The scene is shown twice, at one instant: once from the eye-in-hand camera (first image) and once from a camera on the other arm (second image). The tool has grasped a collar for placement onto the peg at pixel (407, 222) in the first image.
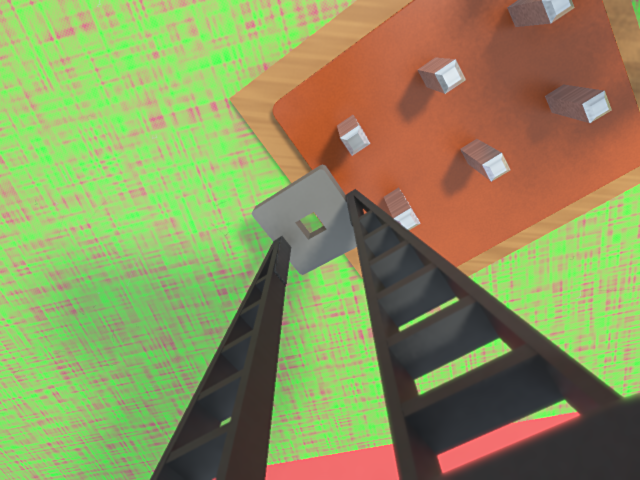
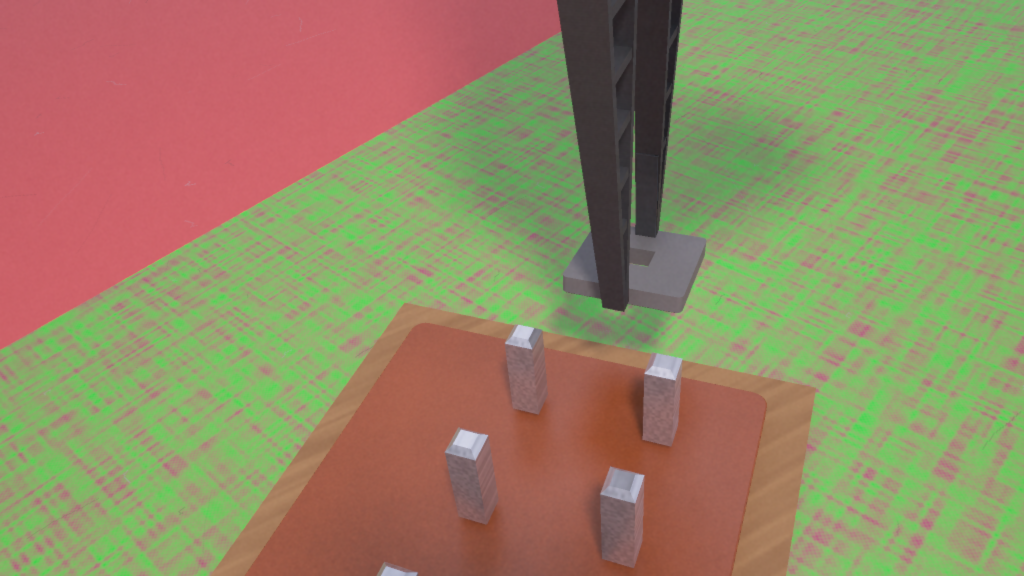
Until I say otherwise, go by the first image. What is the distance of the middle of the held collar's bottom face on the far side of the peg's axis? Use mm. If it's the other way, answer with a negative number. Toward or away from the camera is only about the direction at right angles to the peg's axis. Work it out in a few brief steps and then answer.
The first image: leading end at [312, 219], peg at [407, 222]
The second image: leading end at [635, 272], peg at [523, 332]
Let g be the gap along the axis, d the offset away from the first image's camera, and s the offset to the right in the first image
s ≈ -31.6 mm
In the first image it looks -15.6 mm out along the axis: 0.44 g + 0.87 d + 0.22 s = -15.6
In the second image it looks 12.0 mm out along the axis: 0.73 g + 0.48 d - 0.49 s = 12.0
Solving: g = 2.6 mm, d = -11.3 mm
Answer: -11.3
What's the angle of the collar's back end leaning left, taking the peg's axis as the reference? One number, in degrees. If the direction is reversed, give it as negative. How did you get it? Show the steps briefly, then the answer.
Leading end at [312, 219]
10 mm back along its center line: [308, 233]
If it were straight, that would be at [312, 231]
The difference has a component of 4.1 px left
At about 3.08 px/mm, that's 4.1 / 3.08 = 1.3 mm
Its back end leans asin(1.3 / 10) = 7° that way, so its leading end points right
Answer: 7
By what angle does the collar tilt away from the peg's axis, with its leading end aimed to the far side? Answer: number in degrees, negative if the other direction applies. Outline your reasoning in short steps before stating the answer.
Leading end at [312, 219]
10 mm back along its center line: [308, 233]
If it were straight, that would be at [312, 231]
The difference has a component of 1.3 px to the far side
At about 2.86 px/mm, that's 1.3 / 2.86 = 0.5 mm
Its back end leans asin(0.5 / 10) = 3° that way, so its leading end points to the near side
Answer: -3
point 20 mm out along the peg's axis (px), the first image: [420, 247]
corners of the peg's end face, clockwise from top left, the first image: [399, 221], [410, 215], [415, 224], [405, 230]
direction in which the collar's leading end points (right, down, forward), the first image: [0.11, -0.49, 0.86]
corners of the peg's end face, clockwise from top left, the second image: [518, 324], [534, 328], [528, 339], [512, 336]
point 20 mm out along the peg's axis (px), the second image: [516, 267]
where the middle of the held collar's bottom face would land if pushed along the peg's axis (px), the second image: [635, 279]
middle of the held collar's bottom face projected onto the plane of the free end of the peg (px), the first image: [312, 217]
